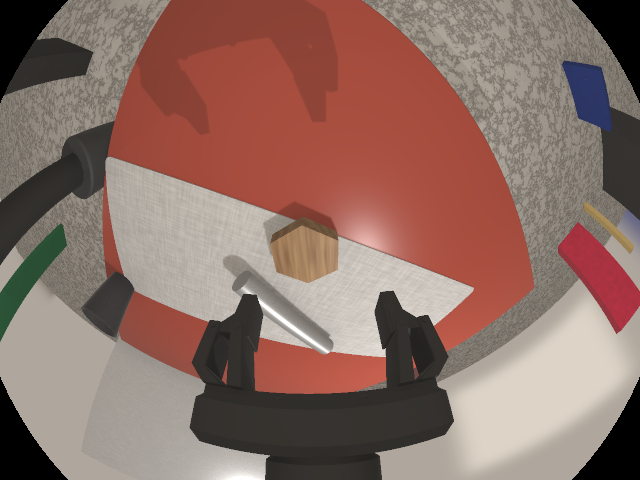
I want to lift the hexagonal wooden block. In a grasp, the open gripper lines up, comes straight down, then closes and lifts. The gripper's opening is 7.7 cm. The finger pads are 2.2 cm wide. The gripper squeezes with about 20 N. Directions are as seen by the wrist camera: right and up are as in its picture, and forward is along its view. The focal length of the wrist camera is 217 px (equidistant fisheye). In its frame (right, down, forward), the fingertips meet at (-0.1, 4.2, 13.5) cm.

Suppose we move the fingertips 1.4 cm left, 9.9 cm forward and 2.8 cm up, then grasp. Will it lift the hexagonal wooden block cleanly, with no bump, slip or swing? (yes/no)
yes
